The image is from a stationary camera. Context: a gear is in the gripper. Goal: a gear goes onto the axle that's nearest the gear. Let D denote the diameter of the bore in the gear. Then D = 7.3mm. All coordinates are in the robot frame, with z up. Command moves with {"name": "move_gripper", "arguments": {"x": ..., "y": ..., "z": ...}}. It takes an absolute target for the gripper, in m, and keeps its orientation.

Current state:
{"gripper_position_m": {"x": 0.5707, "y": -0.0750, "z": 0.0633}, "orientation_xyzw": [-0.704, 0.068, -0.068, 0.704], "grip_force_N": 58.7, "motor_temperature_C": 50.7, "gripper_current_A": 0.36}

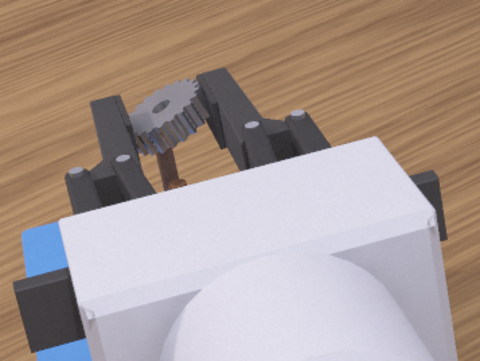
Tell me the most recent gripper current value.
0.36 A
